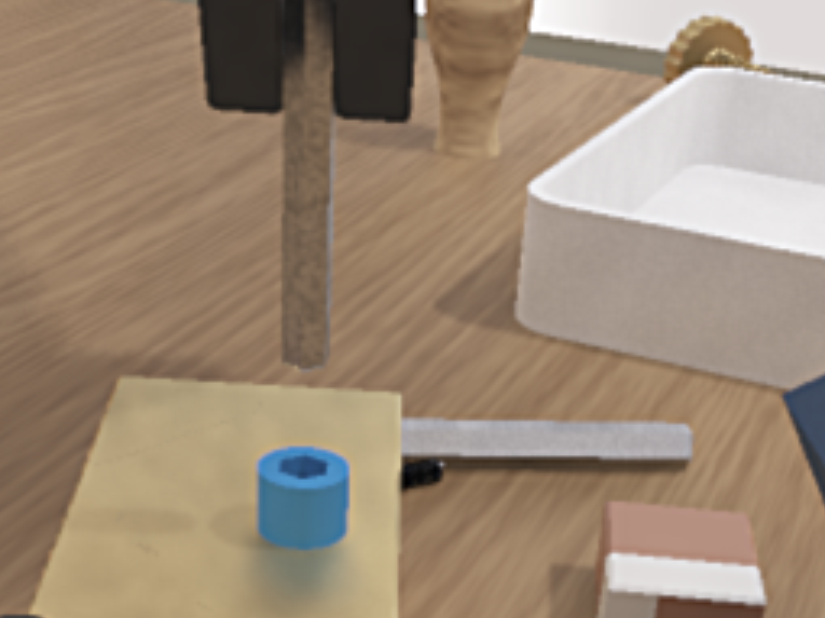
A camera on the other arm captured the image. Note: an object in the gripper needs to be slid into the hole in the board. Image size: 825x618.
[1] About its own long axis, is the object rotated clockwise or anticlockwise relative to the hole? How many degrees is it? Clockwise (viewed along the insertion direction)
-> Unclear from this view: probably between 32° clockwise and 2° clockwise. A closer look or another angle would help.

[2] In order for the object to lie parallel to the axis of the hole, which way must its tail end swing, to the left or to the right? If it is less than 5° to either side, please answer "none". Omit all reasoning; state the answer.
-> none
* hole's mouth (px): (303, 466)
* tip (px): (305, 362)
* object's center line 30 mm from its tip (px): (310, 48)

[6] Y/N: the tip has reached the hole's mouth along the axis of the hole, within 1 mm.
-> no
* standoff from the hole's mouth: 11.8 mm
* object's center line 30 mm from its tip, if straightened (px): (311, 49)
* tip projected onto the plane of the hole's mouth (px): (303, 466)
